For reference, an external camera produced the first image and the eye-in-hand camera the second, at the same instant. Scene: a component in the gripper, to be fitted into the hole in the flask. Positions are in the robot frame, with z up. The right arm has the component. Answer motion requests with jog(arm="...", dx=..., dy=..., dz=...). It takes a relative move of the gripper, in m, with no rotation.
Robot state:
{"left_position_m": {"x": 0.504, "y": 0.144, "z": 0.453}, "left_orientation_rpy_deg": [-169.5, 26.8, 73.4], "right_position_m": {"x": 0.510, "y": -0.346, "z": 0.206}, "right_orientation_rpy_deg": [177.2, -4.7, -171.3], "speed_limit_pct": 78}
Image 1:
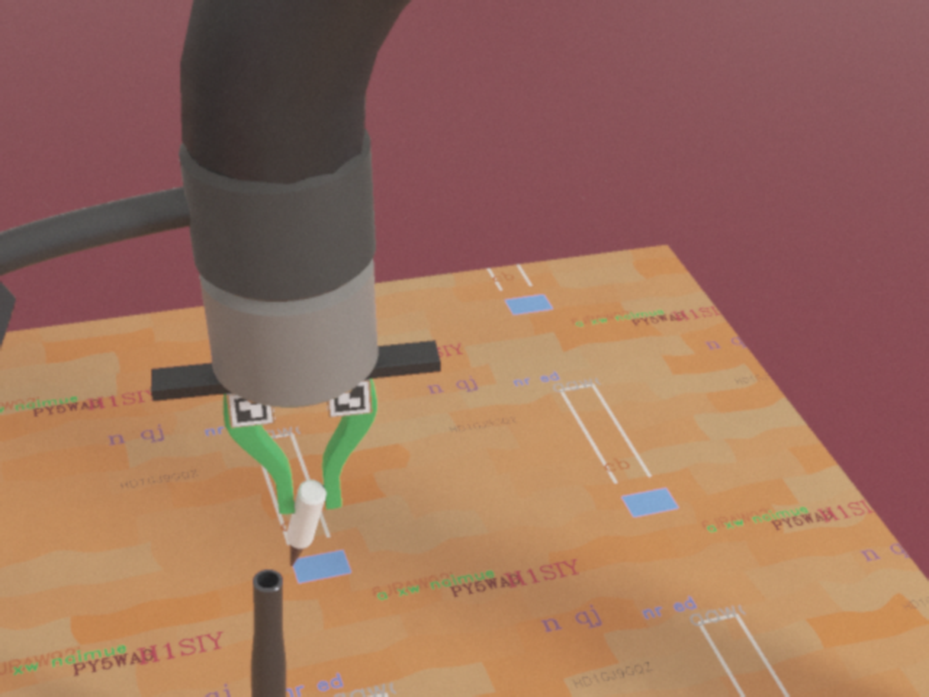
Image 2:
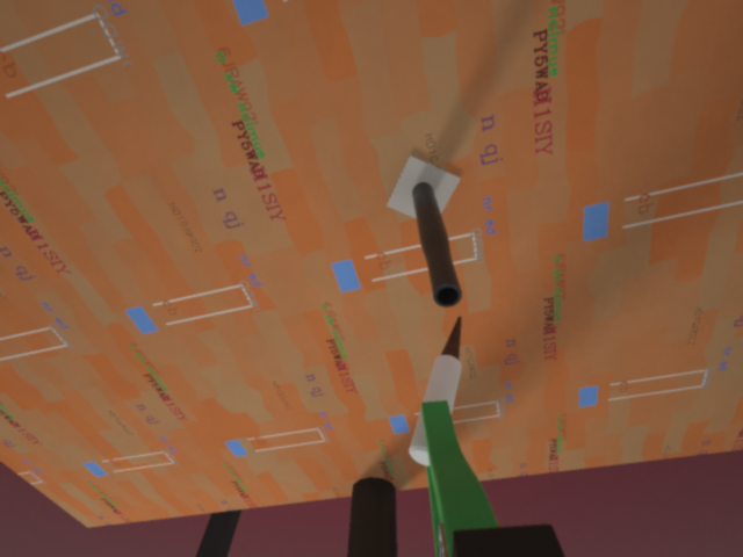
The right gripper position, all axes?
{"x": 0.510, "y": -0.346, "z": 0.206}

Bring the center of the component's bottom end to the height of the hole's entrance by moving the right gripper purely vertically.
jog(arm="right", dx=0.000, dy=0.000, dz=-0.003)
